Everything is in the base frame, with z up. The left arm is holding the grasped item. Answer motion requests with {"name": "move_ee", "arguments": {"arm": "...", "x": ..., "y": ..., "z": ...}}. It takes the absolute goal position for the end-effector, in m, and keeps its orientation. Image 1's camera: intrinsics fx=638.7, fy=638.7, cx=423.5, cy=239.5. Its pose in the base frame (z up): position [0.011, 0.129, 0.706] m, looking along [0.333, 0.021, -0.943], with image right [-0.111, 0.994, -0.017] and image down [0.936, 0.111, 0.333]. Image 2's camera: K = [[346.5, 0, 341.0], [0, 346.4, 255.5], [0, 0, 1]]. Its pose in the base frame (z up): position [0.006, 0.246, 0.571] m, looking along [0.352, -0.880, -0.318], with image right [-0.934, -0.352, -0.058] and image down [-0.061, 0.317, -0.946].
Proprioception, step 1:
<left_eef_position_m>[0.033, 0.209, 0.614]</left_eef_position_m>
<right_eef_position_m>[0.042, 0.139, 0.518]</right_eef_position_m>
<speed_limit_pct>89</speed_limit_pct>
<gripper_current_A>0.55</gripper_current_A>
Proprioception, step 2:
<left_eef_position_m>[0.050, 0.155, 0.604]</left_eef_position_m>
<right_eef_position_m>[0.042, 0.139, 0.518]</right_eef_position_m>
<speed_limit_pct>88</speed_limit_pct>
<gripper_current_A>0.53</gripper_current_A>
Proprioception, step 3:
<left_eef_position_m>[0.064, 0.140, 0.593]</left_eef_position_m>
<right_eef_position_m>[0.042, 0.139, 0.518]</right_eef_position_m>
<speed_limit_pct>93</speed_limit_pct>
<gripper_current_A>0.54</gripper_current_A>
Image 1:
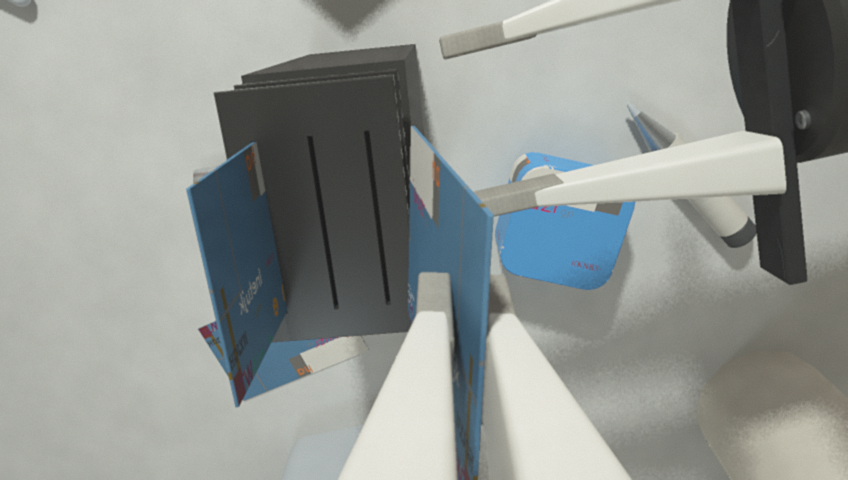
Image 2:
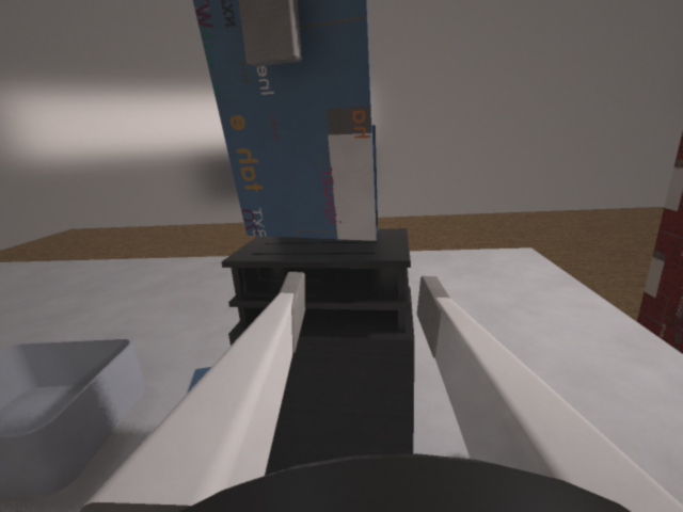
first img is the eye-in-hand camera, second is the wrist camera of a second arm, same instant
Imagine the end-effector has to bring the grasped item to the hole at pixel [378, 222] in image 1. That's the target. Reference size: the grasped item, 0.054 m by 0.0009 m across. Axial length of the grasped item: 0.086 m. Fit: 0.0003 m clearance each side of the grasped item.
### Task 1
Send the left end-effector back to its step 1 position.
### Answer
{"name": "move_ee", "arguments": {"arm": "left", "x": 0.033, "y": 0.209, "z": 0.614}}
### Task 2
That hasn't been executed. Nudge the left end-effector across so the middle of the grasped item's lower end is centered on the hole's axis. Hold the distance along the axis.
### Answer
{"name": "move_ee", "arguments": {"arm": "left", "x": 0.068, "y": 0.130, "z": 0.593}}
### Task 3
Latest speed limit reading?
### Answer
93%
